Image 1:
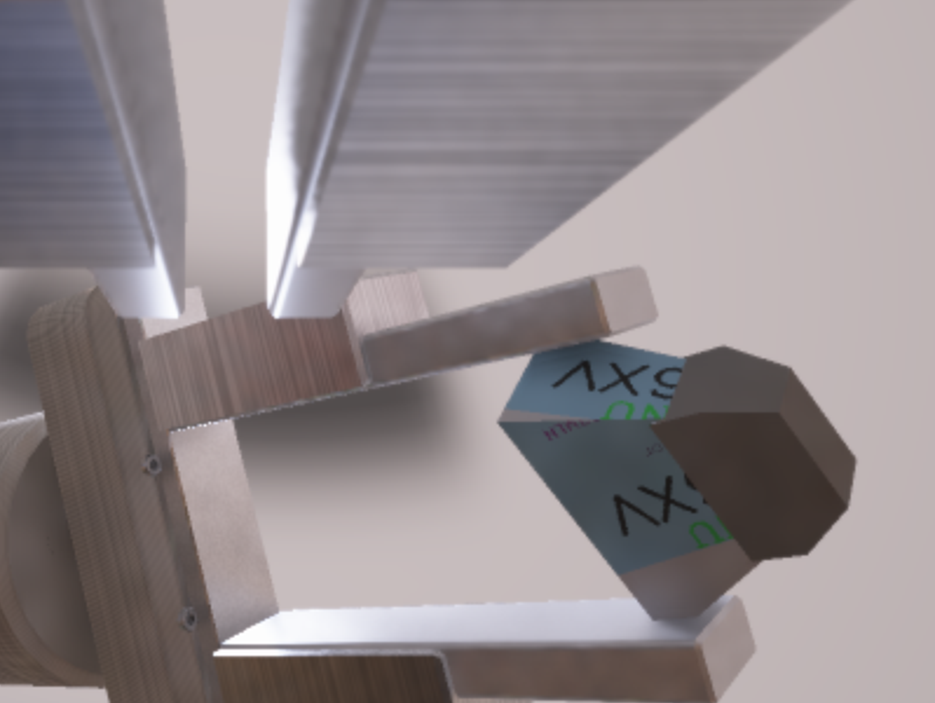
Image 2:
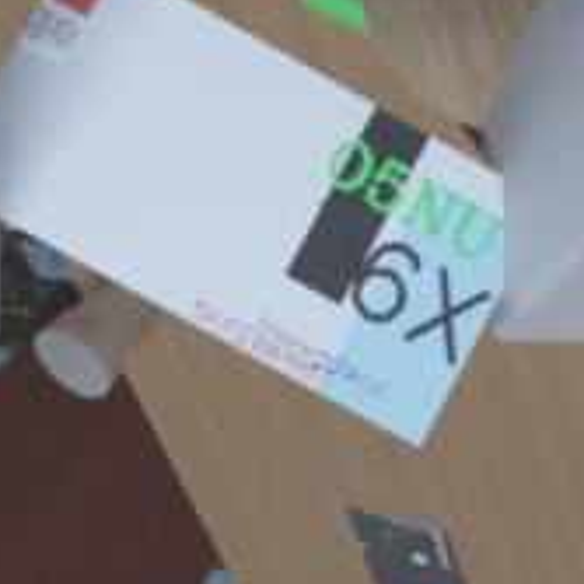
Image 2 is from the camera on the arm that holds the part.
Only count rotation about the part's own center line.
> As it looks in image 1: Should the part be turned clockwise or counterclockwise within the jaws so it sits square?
clockwise
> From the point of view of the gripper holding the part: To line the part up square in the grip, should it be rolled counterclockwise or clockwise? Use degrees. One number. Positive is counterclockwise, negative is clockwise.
29
